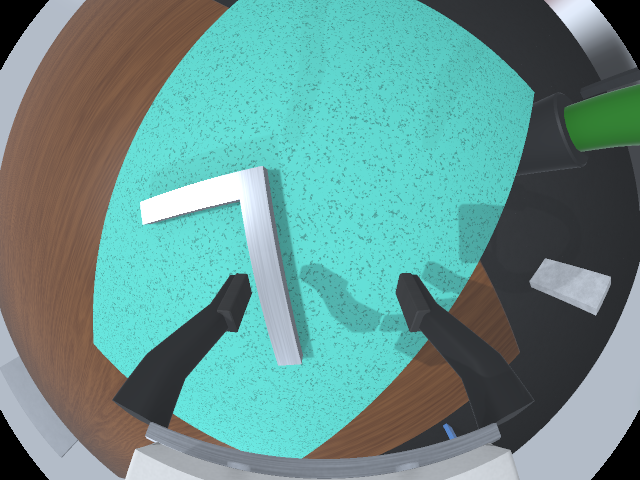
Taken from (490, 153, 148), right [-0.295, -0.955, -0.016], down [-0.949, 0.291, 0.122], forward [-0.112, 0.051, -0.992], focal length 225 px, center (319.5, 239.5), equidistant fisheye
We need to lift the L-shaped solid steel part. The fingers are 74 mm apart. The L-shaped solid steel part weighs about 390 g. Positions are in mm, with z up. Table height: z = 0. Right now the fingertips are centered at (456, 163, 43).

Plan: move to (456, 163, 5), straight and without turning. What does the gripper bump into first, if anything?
The L-shaped solid steel part

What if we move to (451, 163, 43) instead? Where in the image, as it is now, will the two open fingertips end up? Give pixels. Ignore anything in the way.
(253, 292) and (398, 291)
